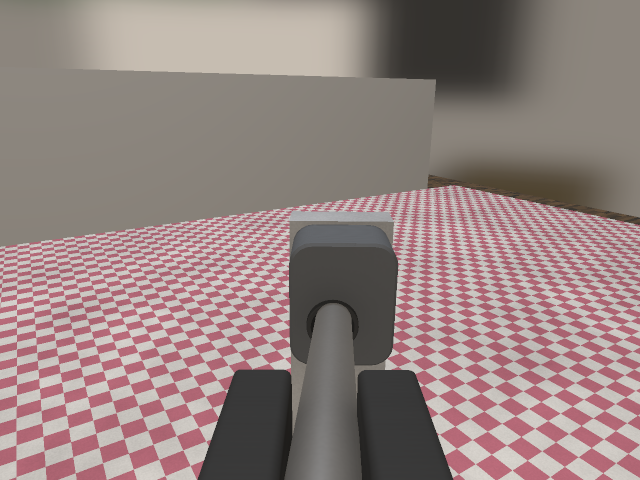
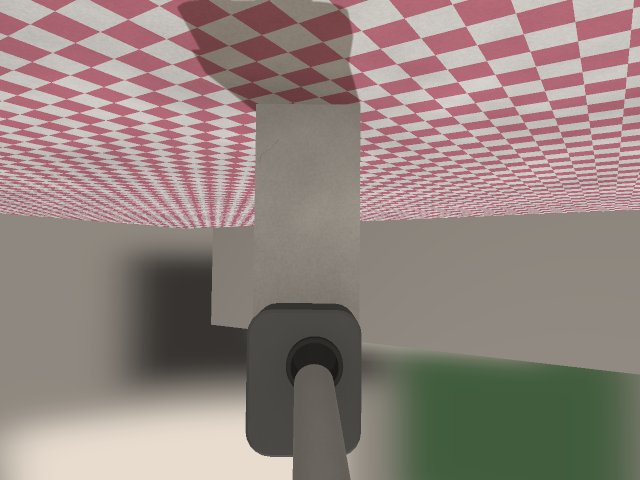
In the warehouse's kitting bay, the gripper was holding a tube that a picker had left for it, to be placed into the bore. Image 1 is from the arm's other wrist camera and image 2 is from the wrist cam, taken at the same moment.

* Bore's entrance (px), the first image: (332, 327)
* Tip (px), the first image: (333, 320)
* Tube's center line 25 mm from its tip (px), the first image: (331, 351)
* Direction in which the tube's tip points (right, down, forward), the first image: [0.05, -0.12, 0.99]
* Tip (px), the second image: (313, 382)
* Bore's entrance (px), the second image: (314, 367)
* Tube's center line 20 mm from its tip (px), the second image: (316, 422)
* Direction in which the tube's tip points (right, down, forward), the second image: [-0.04, -0.14, 0.99]
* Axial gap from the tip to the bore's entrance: 2 mm
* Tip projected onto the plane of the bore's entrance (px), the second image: (313, 380)
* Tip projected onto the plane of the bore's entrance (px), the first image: (333, 316)

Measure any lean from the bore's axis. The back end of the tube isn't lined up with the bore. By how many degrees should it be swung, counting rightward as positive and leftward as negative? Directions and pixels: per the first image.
+2°

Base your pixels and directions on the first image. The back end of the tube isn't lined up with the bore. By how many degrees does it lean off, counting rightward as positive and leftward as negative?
-2°

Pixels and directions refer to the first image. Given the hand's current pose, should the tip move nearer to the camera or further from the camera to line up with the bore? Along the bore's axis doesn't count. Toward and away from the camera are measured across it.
Further

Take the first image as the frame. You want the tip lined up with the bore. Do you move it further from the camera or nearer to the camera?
Further

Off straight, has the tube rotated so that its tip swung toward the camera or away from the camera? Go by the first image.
Away from the camera

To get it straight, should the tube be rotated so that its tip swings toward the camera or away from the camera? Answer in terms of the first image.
Toward the camera

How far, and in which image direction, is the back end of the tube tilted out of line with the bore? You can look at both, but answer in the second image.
2° to the right

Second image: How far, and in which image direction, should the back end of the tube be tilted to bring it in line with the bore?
2° to the left
